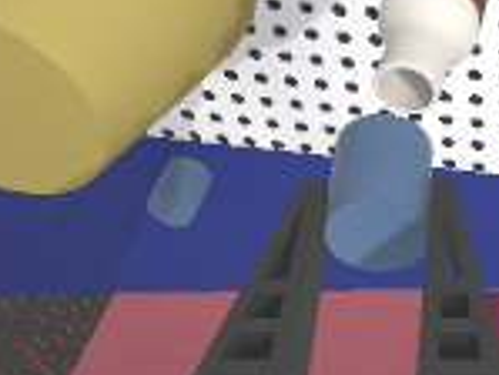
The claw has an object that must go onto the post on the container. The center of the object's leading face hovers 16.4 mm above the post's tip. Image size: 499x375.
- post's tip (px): [405, 89]
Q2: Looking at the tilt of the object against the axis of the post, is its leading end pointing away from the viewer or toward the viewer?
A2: away
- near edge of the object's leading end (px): [395, 113]
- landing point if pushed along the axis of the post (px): [405, 88]
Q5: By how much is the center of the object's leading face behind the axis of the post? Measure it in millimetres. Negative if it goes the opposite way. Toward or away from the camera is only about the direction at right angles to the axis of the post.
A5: -0.2
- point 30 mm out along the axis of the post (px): [365, 206]
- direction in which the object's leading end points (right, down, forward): [-0.04, -0.69, 0.72]
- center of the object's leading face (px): [384, 149]
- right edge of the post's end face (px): [438, 101]
